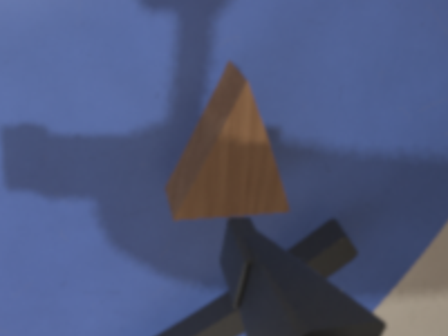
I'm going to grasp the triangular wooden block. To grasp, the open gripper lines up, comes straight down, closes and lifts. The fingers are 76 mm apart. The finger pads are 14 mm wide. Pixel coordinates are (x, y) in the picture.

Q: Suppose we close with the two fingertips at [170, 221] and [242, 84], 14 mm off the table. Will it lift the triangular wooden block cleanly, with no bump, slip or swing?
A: No.
